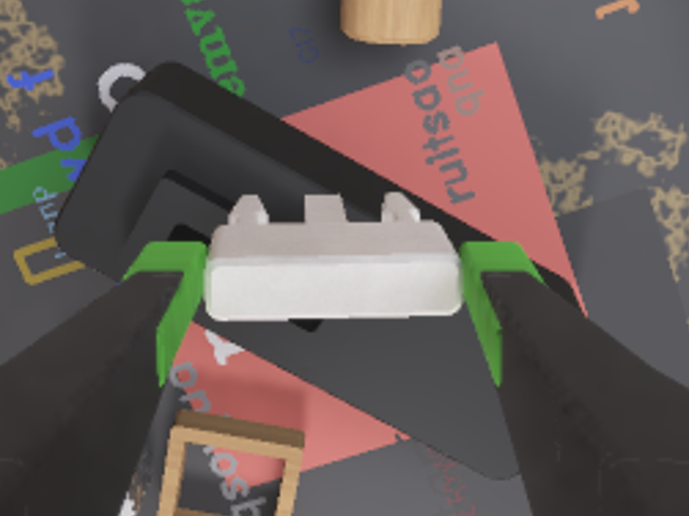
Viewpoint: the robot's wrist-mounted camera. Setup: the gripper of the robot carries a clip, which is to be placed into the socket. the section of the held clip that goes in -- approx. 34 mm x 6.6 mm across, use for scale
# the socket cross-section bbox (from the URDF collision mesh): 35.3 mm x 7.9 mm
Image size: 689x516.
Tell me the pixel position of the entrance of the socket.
(246, 278)

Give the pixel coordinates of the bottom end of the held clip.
(322, 210)

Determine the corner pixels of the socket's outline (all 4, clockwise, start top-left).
(177, 220), (332, 304), (313, 334), (159, 252)

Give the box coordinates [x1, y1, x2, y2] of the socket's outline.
[159, 220, 332, 334]

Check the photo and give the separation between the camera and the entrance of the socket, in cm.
20.8 cm

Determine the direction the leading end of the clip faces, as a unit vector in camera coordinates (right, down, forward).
[-0.07, -0.20, 0.98]

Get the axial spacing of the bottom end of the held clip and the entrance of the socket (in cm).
0.58 cm

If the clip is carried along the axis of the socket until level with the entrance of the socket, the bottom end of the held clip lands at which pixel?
(323, 200)

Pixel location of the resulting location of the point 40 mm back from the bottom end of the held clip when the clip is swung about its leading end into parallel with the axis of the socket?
(307, 297)

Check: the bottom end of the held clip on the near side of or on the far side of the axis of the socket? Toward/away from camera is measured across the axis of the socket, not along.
near side

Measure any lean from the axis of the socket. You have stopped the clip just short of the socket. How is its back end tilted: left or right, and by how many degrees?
Right, 4°

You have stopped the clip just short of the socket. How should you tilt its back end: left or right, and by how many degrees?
Left, 4°

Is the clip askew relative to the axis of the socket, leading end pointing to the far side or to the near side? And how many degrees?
far side, 6°

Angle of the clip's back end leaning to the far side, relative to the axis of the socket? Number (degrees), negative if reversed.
-6

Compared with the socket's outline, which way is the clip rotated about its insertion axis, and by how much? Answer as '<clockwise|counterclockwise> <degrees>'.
counterclockwise 30

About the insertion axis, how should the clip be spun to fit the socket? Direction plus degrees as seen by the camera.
CW 30°
